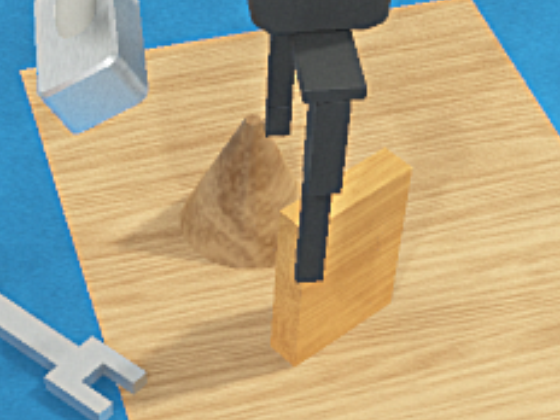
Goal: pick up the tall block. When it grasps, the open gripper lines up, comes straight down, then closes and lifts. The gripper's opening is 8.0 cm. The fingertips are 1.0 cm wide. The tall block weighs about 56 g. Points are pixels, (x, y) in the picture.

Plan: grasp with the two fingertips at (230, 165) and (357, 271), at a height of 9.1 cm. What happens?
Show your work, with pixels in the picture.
Way in: clear.
Between the pads: nothing. They close 0.3 cm short of it.
Answer: The fingers miss it, and close on air.
